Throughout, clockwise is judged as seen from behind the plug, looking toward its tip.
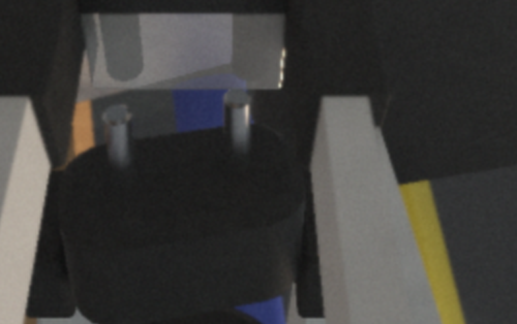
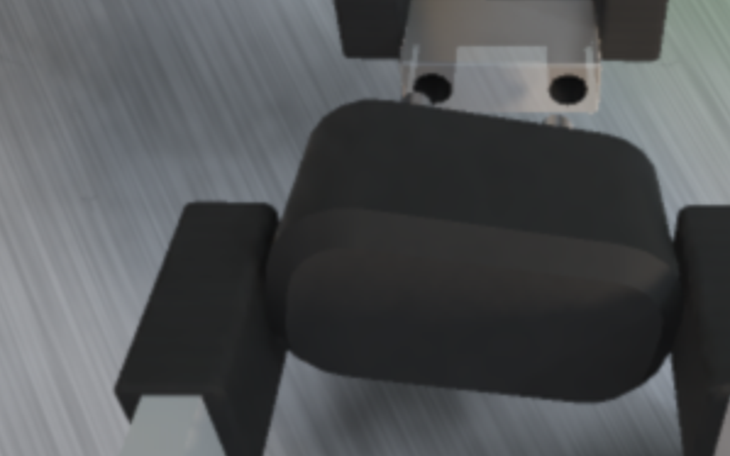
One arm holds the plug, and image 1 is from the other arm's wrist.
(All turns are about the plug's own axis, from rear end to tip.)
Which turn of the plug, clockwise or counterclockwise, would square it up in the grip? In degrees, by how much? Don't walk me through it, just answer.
counterclockwise, 10°

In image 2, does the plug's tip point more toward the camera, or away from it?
away
